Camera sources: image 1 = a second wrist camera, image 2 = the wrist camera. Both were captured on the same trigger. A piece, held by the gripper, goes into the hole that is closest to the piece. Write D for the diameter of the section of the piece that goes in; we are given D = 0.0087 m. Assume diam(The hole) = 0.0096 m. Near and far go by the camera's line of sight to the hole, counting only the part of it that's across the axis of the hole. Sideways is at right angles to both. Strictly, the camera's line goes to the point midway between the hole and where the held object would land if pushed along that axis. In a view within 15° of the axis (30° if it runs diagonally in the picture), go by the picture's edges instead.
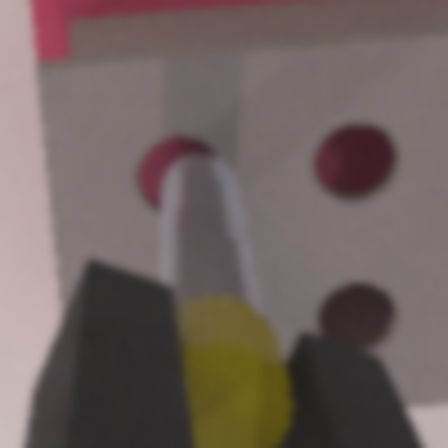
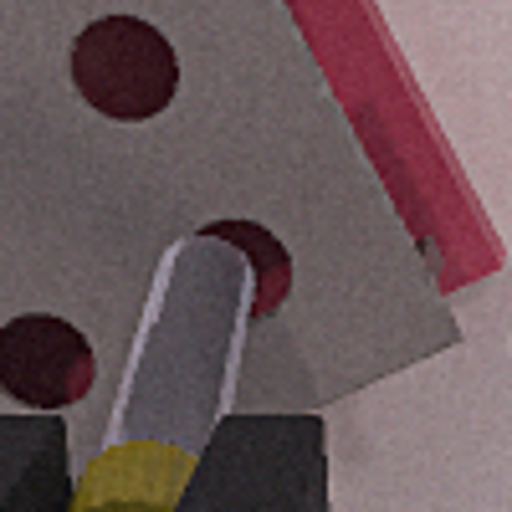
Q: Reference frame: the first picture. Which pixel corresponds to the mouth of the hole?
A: (179, 176)
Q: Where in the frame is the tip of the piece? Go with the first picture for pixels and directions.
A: (200, 188)
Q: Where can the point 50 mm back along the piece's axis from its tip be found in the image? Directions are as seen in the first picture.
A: (216, 371)
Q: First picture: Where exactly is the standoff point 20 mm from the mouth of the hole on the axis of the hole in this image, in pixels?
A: (192, 249)
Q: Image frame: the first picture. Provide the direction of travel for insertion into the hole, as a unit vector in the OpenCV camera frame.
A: [0.00, -0.41, 0.91]
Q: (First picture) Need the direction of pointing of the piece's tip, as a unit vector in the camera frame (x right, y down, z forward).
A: [0.06, -0.32, 0.95]
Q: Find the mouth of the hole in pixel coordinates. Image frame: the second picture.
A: (236, 272)
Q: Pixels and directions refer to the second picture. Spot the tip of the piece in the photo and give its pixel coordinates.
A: (206, 277)
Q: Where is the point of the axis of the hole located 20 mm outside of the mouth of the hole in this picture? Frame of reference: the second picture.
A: (195, 343)
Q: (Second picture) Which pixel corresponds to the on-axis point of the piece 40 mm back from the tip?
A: (158, 466)
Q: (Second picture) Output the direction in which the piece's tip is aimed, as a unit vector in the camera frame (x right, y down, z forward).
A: [-0.09, -0.40, 0.91]
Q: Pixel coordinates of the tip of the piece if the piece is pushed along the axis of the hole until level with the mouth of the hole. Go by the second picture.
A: (209, 272)
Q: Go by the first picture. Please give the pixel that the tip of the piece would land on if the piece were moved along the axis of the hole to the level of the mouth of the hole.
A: (199, 183)
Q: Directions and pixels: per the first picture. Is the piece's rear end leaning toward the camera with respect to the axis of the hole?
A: Yes
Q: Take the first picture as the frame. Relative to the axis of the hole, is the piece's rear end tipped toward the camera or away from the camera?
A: Toward
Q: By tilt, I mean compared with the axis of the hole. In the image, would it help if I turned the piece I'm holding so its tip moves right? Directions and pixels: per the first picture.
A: No
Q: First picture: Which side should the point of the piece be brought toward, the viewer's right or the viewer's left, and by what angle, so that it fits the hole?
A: The viewer's left, 2°
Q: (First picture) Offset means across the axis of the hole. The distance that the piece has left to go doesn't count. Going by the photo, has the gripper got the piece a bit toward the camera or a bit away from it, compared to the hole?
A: A bit away from the camera, 1 mm.
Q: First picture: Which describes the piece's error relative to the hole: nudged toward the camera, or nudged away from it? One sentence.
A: It's nudged away from the camera.
